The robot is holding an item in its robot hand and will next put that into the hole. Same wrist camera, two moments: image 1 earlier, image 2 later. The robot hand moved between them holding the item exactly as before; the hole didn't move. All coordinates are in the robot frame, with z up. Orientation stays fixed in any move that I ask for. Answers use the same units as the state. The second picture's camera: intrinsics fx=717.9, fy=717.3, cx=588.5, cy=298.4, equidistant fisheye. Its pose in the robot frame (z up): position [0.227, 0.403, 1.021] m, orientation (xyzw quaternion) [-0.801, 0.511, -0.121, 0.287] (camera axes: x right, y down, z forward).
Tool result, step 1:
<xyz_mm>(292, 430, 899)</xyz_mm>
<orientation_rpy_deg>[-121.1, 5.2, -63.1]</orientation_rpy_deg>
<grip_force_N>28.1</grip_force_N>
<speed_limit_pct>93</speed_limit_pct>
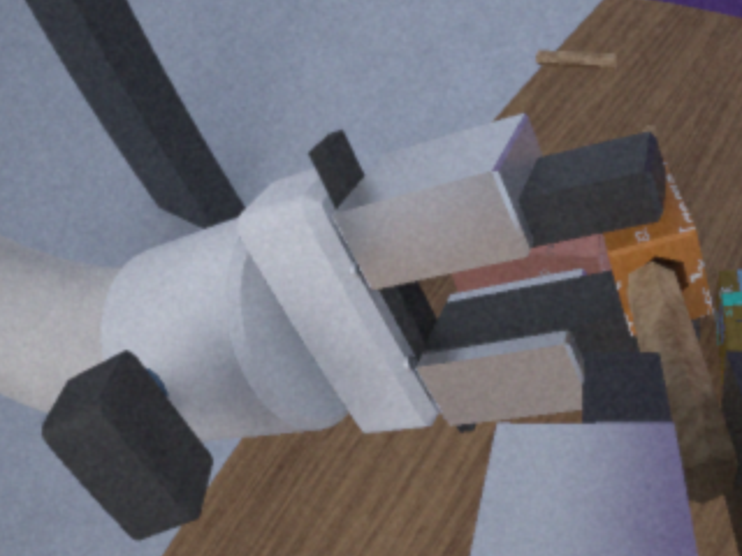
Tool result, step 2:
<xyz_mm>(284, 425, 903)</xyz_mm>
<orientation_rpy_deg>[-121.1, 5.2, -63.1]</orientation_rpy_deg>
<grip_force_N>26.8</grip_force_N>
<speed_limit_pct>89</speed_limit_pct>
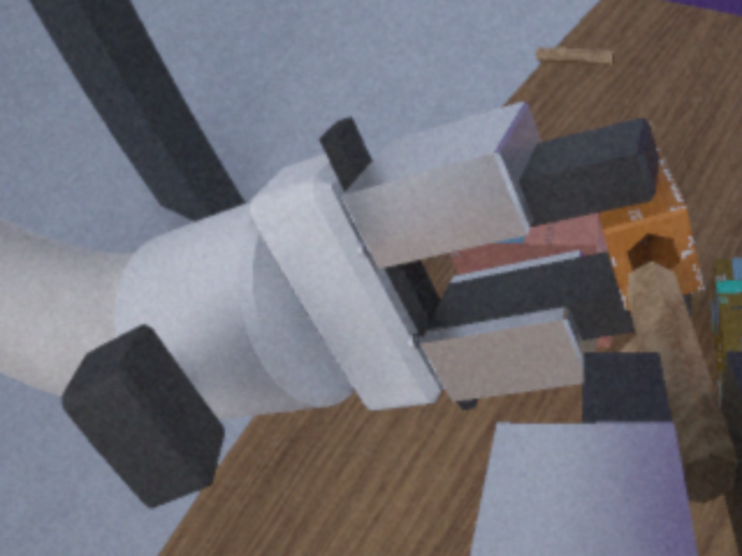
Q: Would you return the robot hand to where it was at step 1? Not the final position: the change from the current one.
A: (8, 5, -4)

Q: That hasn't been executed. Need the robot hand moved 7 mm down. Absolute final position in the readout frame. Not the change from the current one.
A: (284, 425, 896)
